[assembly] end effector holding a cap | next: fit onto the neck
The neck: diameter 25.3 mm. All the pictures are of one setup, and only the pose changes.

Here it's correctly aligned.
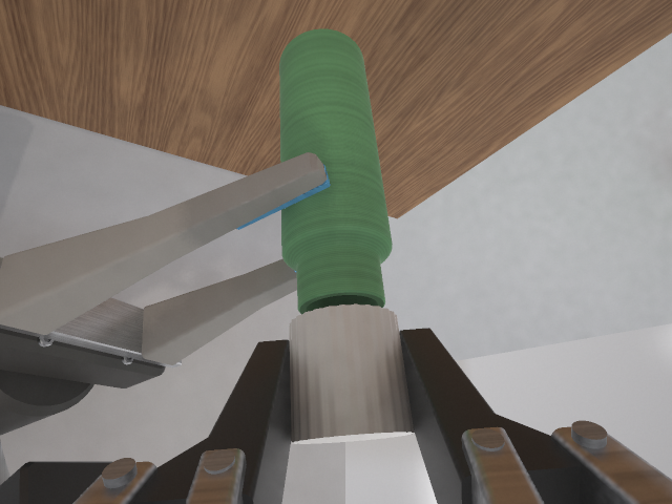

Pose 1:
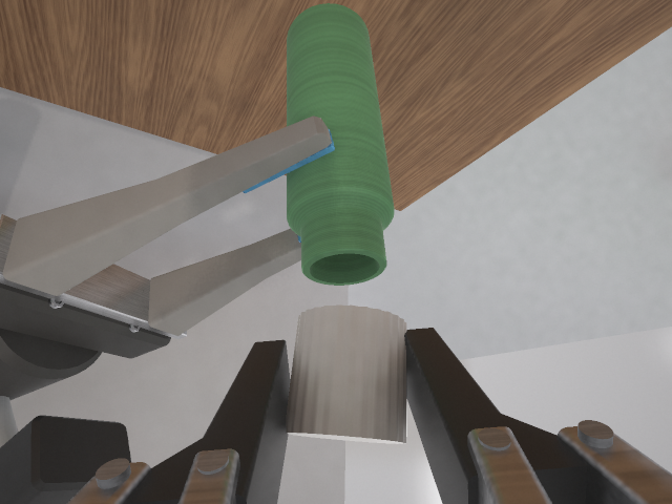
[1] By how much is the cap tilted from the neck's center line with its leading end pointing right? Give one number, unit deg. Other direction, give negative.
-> 7.8
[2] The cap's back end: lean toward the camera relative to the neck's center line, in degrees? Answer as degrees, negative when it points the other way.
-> -0.5
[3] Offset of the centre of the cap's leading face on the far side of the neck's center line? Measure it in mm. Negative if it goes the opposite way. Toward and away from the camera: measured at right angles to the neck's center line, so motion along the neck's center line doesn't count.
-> 1.7
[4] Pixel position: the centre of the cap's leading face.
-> [352, 323]
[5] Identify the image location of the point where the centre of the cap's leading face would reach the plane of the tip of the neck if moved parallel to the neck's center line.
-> [348, 271]

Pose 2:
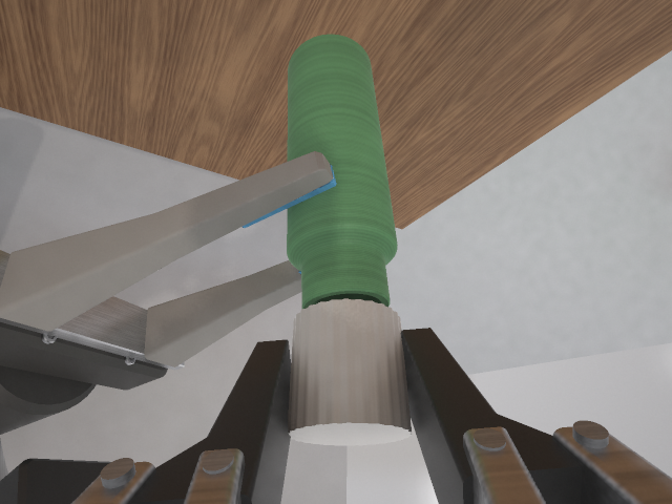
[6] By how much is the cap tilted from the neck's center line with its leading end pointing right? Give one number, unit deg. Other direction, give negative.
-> 2.6
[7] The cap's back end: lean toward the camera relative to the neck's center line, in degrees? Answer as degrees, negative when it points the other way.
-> 4.8
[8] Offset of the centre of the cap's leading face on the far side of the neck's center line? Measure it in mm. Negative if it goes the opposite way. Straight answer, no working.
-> 2.1
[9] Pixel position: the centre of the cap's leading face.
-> [347, 323]
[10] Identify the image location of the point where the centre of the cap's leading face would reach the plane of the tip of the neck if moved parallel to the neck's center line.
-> [346, 310]
